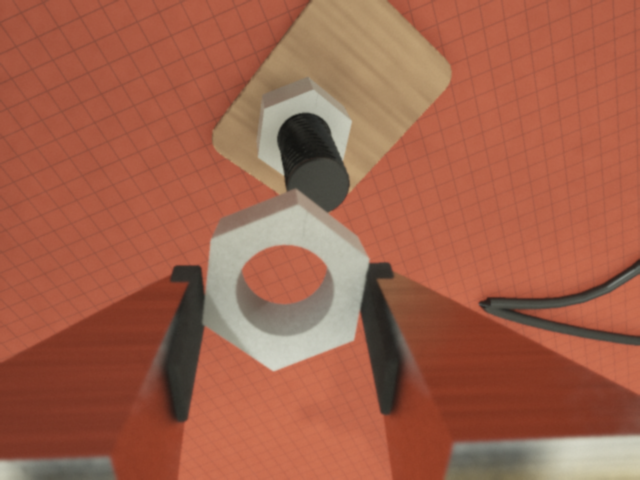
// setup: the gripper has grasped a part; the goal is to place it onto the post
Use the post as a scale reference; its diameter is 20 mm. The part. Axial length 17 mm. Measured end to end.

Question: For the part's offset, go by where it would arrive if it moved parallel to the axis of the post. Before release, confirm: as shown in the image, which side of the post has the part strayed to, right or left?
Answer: Left
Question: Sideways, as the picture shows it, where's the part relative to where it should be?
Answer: Too far left
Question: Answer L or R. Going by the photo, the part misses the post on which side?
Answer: L
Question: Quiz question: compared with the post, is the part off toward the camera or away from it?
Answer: Toward it
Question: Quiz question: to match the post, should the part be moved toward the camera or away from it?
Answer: Away from it
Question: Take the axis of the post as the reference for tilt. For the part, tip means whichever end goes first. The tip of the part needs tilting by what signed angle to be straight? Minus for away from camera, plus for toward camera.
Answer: +16°
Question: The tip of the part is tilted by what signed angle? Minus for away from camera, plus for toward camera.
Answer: -16°
